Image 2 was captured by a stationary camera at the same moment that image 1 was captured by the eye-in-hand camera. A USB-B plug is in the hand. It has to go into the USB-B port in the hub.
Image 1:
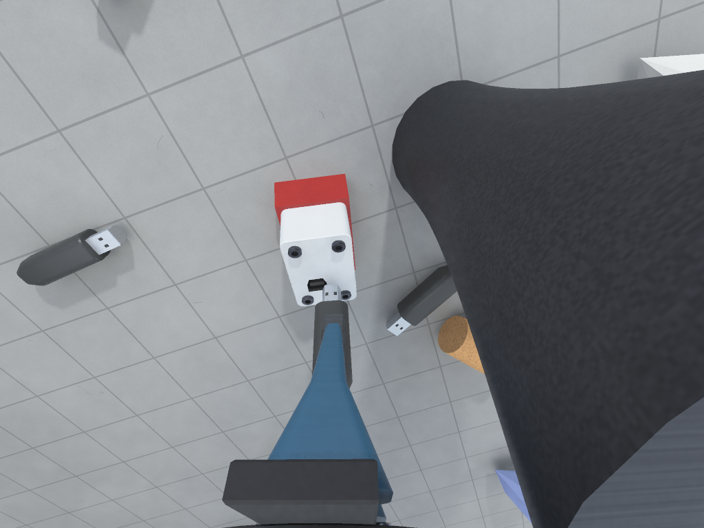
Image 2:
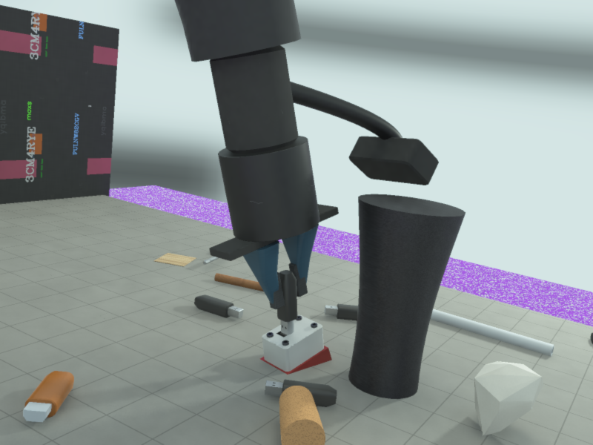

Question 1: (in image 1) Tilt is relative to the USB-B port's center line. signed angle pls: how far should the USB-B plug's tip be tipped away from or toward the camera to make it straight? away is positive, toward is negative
-6.4°
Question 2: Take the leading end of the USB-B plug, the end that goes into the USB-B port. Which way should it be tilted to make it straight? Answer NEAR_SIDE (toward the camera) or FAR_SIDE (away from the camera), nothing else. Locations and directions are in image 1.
NEAR_SIDE
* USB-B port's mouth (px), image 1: (317, 284)
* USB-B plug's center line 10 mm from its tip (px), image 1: (331, 307)
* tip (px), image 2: (288, 332)
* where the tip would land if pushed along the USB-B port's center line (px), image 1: (331, 284)
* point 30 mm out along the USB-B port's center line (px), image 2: (280, 299)
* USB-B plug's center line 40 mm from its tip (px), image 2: (286, 283)
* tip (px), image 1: (331, 290)
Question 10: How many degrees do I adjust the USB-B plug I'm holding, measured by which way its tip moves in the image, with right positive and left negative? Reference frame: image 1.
-3.6°
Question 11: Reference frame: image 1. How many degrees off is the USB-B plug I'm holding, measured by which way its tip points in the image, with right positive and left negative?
3.6°
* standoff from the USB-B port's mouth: 4 mm
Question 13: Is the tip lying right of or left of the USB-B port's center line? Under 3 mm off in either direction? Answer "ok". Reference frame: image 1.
right
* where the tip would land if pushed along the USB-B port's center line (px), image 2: (288, 336)
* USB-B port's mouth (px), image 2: (283, 333)
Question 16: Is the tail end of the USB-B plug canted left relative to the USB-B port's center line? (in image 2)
no
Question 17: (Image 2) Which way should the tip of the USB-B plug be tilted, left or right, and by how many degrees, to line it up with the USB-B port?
Right, 3.0 degrees
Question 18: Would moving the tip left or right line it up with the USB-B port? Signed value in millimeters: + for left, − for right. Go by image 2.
3
